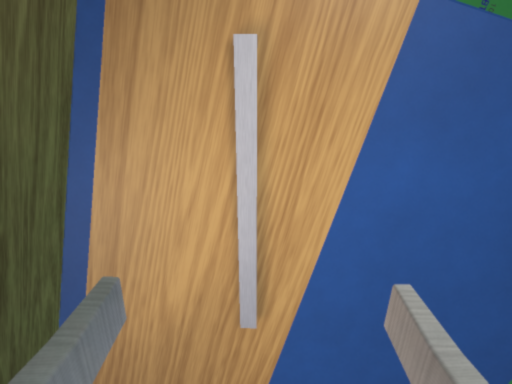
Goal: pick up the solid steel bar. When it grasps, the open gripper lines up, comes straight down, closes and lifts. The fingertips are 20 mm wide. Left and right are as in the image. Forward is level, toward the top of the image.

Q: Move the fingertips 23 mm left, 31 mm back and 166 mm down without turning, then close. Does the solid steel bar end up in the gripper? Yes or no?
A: Yes

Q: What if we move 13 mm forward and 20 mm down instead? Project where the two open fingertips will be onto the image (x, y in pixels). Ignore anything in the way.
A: (137, 239) and (375, 245)

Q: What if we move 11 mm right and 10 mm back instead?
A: (156, 321) and (413, 328)

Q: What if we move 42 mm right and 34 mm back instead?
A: (239, 368) and (479, 374)
